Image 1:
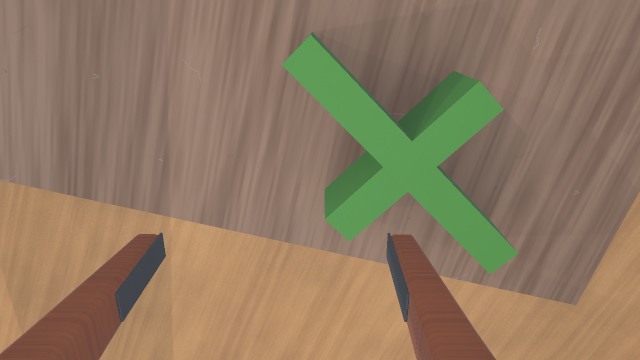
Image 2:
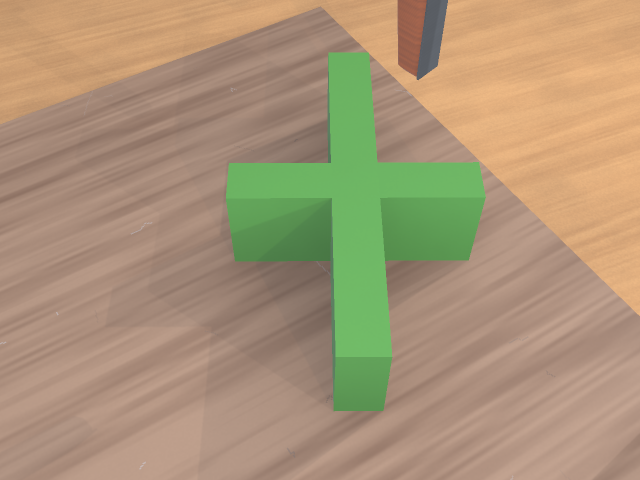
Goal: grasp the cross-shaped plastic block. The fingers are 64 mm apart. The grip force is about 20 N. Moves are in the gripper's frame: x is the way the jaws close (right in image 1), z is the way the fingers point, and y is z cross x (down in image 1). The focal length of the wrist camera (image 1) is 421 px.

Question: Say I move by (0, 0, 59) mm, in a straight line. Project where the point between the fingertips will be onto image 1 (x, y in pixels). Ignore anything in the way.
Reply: (289, 174)

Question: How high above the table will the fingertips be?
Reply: 17 mm

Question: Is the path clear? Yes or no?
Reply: No
